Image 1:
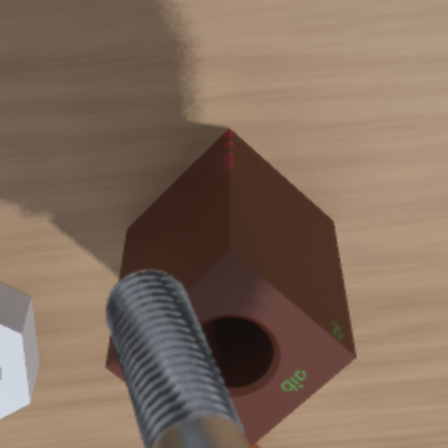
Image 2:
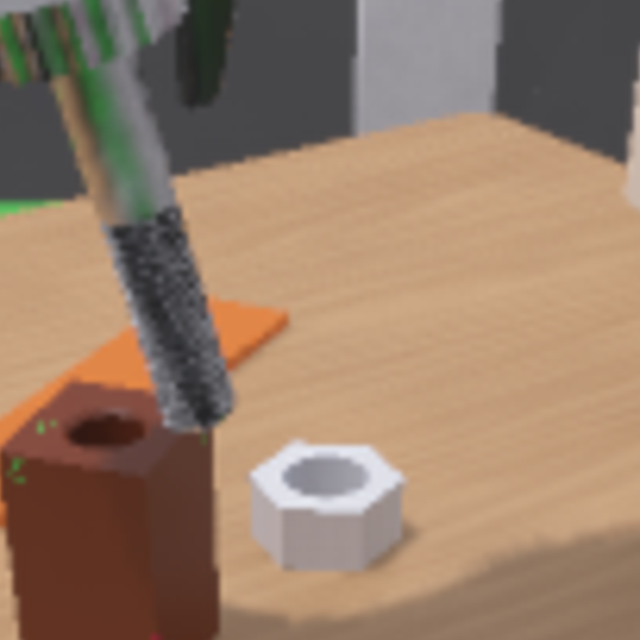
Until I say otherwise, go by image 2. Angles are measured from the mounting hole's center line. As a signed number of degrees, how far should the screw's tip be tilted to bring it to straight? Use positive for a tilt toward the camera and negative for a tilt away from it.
+3°
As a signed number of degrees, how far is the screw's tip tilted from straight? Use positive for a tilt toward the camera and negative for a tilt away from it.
-3°
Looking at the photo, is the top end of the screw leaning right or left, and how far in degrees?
Left, 13°
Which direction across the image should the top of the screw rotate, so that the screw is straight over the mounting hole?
Right
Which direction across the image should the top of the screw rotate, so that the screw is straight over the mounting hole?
Right
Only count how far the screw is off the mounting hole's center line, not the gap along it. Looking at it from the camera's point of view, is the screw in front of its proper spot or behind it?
front
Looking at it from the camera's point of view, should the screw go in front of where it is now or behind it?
behind
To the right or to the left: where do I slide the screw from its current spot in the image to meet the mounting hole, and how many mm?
To the left, 15 mm
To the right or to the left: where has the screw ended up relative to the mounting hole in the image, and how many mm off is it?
To the right, 15 mm
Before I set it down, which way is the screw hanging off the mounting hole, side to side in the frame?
Right
